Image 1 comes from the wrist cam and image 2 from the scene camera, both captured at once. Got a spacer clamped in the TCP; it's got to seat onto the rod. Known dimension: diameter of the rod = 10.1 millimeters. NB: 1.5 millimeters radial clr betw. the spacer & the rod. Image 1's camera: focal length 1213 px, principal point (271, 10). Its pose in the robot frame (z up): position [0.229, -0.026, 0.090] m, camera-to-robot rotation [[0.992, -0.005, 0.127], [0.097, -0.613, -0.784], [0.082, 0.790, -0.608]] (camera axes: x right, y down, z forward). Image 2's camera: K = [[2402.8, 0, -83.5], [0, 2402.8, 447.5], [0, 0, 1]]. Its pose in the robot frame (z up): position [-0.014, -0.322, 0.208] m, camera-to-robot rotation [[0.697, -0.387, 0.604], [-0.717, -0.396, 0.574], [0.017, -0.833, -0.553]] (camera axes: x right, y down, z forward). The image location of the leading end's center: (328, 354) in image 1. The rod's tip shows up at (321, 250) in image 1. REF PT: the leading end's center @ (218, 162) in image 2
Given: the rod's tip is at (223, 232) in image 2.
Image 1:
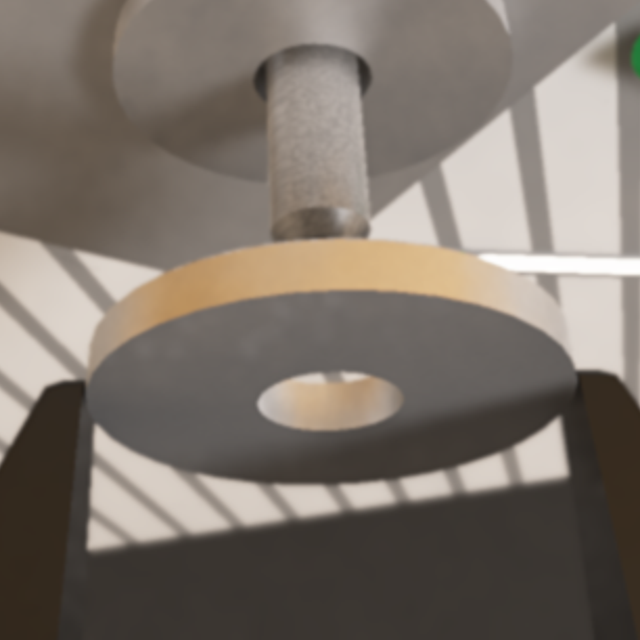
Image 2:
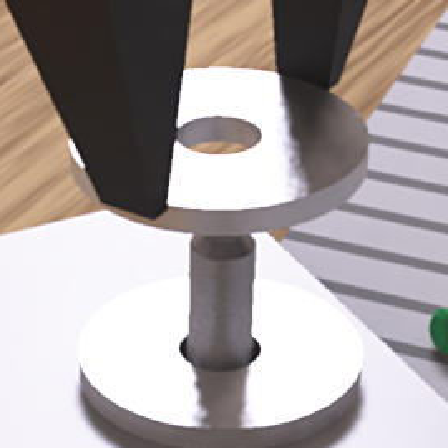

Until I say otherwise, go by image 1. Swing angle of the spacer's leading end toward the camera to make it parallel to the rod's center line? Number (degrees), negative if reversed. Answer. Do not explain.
0

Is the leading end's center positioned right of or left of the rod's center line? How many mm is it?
Right, 0.1 mm

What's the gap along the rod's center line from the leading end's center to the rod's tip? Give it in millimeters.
11.4 mm

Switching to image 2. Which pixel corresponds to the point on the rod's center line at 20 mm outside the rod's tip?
(226, 112)

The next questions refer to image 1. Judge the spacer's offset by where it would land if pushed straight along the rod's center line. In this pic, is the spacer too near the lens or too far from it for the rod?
Too near

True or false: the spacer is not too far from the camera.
True

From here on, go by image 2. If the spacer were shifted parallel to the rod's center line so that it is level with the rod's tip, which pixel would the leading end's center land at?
(216, 229)

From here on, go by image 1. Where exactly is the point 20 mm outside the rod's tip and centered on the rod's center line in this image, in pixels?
(332, 453)

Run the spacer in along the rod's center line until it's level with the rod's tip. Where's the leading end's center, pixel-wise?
(322, 244)

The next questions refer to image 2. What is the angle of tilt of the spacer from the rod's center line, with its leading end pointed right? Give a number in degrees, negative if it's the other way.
0
